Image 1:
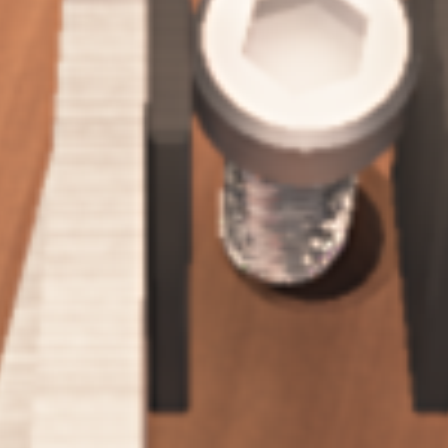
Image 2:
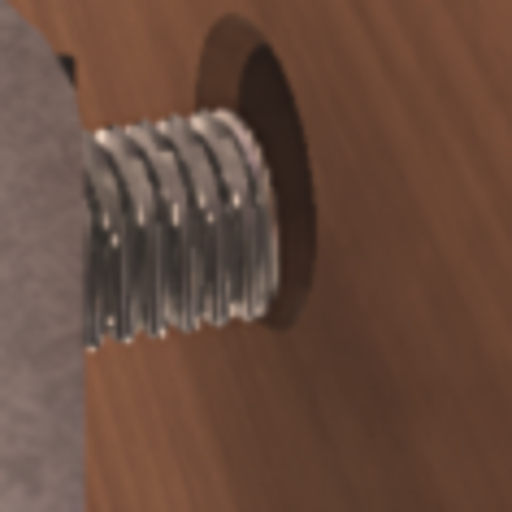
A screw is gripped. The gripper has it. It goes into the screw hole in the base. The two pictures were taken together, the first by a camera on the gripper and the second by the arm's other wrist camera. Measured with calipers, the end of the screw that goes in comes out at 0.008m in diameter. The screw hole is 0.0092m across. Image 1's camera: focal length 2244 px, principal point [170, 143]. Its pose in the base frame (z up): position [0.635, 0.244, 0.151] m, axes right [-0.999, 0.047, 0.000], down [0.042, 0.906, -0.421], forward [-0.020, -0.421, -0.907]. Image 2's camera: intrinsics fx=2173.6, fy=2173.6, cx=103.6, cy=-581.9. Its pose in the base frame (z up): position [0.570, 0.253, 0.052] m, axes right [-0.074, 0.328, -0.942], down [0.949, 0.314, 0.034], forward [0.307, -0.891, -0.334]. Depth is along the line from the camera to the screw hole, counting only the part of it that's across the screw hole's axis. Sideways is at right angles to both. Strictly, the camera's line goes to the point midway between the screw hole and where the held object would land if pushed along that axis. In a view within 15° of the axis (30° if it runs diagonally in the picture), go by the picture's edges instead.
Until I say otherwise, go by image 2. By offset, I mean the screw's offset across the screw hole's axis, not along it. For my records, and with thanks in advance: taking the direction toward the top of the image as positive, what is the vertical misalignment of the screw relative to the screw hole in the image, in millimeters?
-1.5 mm
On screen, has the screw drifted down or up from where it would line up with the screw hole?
Down
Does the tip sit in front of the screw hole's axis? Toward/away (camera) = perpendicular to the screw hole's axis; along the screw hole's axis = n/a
No
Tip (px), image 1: [283, 227]
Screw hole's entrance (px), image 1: [314, 227]
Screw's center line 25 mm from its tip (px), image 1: [304, 45]
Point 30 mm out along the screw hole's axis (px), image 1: [348, 0]
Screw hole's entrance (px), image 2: [251, 168]
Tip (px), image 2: [243, 211]
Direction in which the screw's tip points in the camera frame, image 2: [0.94, -0.03, 0.33]
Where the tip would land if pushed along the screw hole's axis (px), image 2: [246, 210]
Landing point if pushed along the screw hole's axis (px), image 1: [283, 228]
